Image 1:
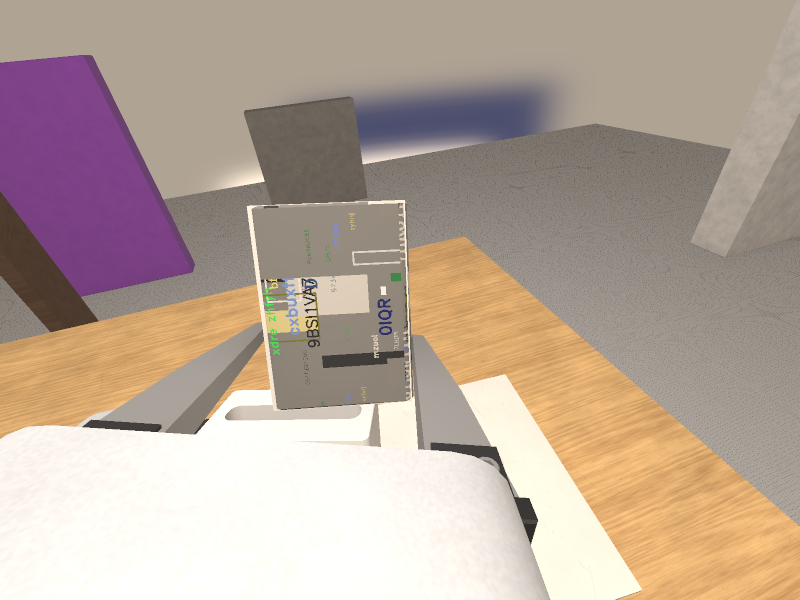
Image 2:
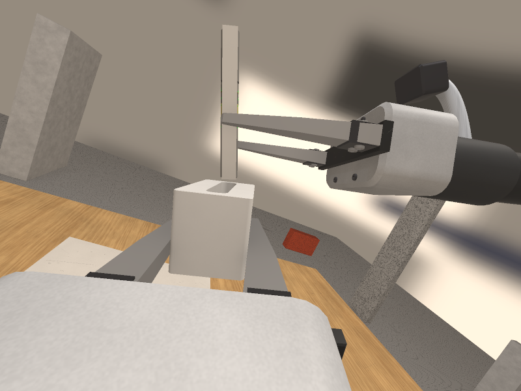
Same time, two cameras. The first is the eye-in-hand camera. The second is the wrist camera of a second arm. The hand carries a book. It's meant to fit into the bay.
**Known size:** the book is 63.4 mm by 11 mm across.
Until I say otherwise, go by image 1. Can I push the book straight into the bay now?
Not yet. Swing the book's tail end 4.7° towards the camera, pivoting on its leading end. Twist it 6.1° clockwise, as seen from its tail end. Move the book 24.0 mm left and 7.8 mm away from the camera. Then push it straight in.
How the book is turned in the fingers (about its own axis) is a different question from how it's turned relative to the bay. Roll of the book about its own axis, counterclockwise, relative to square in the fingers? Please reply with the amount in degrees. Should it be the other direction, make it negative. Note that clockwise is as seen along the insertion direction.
3.1
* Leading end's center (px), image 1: (345, 401)
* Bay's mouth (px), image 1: (293, 411)
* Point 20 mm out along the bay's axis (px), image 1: (287, 374)
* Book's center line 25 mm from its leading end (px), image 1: (341, 350)
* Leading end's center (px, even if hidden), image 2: (229, 176)
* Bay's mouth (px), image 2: (224, 186)
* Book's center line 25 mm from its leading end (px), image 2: (229, 143)
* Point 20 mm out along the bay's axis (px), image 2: (227, 156)
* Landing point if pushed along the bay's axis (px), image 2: (228, 183)
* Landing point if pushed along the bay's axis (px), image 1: (346, 410)
